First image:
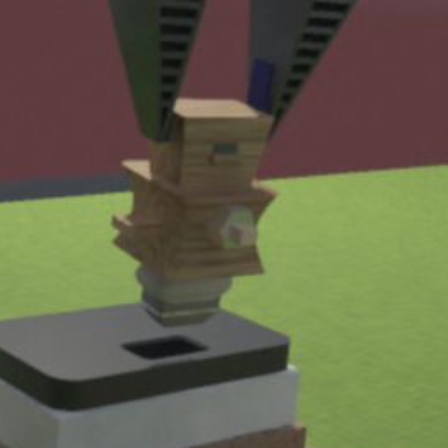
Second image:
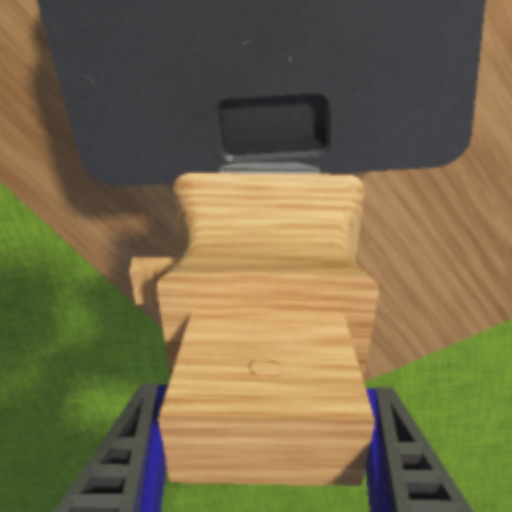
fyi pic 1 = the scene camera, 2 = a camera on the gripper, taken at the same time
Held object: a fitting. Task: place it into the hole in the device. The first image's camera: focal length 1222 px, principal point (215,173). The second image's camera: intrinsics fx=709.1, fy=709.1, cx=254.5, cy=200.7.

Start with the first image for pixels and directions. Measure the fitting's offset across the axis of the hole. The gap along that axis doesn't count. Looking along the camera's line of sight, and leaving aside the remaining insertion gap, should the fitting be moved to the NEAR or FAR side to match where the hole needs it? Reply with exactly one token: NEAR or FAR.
FAR
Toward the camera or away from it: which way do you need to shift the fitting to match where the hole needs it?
Away
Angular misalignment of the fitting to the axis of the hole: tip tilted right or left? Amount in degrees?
4 degrees left
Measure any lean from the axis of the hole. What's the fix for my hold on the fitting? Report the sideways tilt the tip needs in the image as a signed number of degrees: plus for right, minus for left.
4°
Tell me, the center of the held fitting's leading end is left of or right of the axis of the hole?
right
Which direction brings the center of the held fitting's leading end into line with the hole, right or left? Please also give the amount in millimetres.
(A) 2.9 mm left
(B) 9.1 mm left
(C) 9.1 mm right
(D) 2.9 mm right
A
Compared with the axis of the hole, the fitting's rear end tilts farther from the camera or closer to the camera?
closer
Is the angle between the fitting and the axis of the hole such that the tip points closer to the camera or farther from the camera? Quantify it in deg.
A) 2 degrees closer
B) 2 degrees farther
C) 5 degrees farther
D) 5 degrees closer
C
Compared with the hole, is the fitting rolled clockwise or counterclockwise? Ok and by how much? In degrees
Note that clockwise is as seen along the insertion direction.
5 degrees clockwise
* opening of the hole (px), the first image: (165,347)
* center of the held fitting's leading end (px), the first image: (177,320)
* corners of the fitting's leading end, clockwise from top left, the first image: (151,317), (189,313), (203,323), (164,328)
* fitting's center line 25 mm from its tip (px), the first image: (189,243)
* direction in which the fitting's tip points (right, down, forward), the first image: [-0.16, 0.95, 0.25]
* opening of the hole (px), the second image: (273,128)
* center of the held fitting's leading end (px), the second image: (268,175)
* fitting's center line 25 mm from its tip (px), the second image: (267,256)
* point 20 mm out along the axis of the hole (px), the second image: (272,175)
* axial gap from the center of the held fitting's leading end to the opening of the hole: 10.4 mm
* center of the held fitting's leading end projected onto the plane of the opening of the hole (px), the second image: (269,151)
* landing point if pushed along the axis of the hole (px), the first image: (174,353)
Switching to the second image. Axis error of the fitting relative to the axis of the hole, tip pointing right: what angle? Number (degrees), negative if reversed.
0
